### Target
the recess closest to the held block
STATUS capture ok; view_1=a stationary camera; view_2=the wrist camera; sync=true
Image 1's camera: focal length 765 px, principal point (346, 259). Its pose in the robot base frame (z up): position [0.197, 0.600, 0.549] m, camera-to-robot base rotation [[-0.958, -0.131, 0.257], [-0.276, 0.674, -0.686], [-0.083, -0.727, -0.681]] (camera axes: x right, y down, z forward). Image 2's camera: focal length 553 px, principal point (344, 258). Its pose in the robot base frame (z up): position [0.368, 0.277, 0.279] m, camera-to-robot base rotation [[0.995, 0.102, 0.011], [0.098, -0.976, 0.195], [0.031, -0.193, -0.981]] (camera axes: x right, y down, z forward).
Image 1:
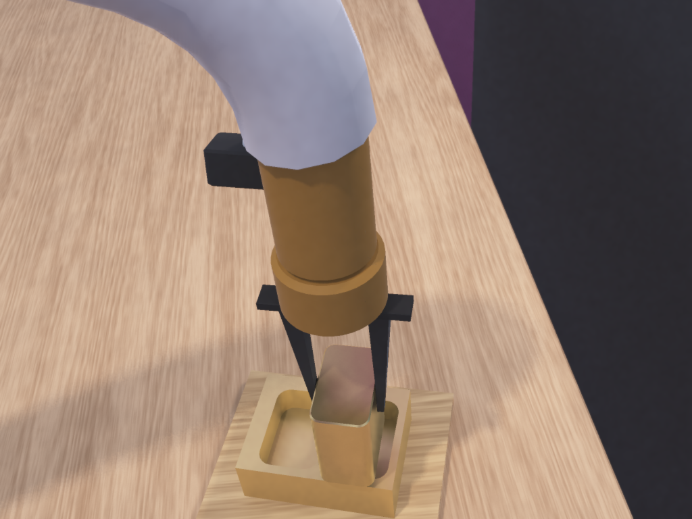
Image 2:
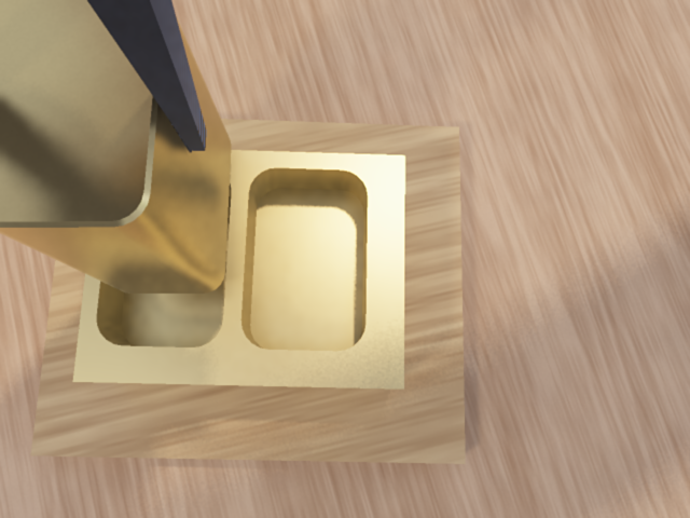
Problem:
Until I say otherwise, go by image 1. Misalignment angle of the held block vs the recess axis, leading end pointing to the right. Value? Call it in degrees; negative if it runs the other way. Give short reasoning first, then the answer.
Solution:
Leading end at (353, 445)
50 mm back along its center line: (348, 405)
If it were straight, that would be at (347, 402)
The difference has a component of 0.9 px to the right
At about 1.56 px/mm, that's 0.9 / 1.56 = 0.6 mm
Its back end leans asin(0.6 / 50) = 1° that way, so its leading end points to the left
Answer: -1

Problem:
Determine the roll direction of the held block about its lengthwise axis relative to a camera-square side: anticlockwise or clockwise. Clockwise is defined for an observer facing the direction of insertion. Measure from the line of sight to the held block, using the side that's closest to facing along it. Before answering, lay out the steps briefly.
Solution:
Across its leading end, its midline runs from (328, 442) to (378, 448)
Square to the camera, that would run from (328, 448) to (378, 442)
So it's rolled about 16° clockwise
Answer: Clockwise

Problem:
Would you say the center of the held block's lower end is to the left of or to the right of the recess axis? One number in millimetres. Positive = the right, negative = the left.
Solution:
-7.9

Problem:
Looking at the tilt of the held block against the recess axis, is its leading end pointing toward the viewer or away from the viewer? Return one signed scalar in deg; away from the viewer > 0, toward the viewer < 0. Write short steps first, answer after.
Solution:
If it were straight, the held block would be seen about 33° from end-on
It's seen about 30° from end-on
Its back end leans 33 - 30 = 3° toward the viewer, so its leading end points away from the viewer
Answer: 3

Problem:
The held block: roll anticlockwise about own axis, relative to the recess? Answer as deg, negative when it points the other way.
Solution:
1

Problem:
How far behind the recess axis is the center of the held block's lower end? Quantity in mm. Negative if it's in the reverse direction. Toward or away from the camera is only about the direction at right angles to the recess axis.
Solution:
-11.9

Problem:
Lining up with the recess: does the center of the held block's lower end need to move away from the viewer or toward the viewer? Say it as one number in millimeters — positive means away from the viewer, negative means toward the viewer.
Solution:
11.9
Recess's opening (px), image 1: (363, 436)
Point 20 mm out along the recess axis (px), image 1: (361, 419)
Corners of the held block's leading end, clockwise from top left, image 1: (336, 407), (384, 413), (372, 487), (320, 480)
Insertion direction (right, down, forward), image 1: [0.08, 0.73, 0.68]
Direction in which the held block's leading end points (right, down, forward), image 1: [0.07, 0.69, 0.72]
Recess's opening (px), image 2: (165, 252)
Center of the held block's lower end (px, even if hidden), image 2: (174, 208)
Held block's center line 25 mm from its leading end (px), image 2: (149, 180)
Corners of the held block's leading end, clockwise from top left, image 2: (130, 131), (229, 131), (221, 291), (114, 291)
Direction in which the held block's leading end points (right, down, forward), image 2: [-0.01, 0.24, 0.97]
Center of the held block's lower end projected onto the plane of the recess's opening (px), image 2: (180, 214)
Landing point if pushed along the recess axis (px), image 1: (354, 452)

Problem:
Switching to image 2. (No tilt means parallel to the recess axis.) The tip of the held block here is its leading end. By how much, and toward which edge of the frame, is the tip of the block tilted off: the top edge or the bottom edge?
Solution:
3° toward the bottom edge

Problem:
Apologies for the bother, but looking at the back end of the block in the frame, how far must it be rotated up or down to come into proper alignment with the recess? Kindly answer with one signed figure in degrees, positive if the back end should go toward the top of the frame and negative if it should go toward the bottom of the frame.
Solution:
-3°

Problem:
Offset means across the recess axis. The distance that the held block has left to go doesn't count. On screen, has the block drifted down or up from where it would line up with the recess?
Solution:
Up

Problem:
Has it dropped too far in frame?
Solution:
No

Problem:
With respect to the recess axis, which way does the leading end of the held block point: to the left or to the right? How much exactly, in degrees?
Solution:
1° right

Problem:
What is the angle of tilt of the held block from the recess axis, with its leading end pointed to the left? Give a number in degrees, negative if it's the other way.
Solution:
-1
